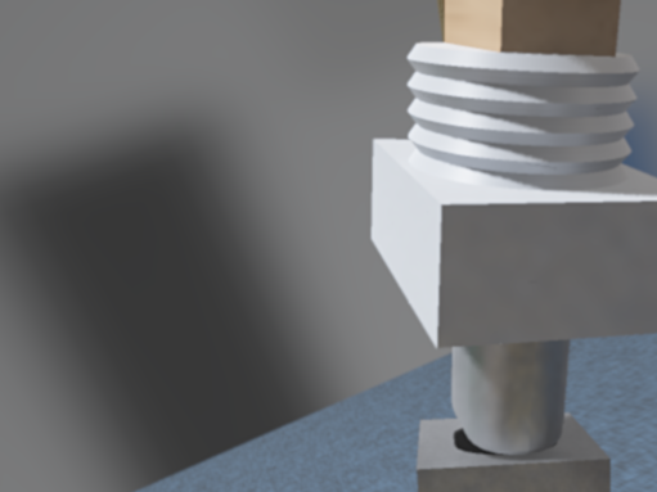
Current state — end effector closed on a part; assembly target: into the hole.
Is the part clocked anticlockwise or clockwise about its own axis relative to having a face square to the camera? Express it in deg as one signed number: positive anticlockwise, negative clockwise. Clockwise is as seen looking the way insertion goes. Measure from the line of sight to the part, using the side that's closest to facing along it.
18
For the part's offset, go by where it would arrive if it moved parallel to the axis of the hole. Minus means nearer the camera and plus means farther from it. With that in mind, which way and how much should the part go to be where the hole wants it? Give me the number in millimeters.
+6.0 mm
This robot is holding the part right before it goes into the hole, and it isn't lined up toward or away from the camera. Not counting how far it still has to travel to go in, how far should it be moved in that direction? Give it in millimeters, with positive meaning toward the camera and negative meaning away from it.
-6.0 mm
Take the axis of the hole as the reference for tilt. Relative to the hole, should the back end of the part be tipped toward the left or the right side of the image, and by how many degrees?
Toward the left side, 4 degrees
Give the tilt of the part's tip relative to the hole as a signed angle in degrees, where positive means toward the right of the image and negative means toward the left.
-4°
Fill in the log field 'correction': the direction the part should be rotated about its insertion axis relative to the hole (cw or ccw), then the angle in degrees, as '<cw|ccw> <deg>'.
cw 11
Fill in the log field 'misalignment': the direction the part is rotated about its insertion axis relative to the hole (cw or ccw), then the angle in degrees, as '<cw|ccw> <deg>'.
ccw 11
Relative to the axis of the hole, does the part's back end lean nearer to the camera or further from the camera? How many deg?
Nearer, 15°
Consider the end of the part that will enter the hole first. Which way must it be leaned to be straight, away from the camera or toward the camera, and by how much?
Toward the camera, 15°
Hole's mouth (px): (503, 437)
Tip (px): (505, 421)
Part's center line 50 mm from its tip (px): (518, 124)
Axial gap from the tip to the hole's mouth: 4.2 mm
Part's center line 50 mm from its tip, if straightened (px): (495, 126)
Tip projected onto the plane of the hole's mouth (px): (506, 444)
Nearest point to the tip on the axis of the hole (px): (503, 415)
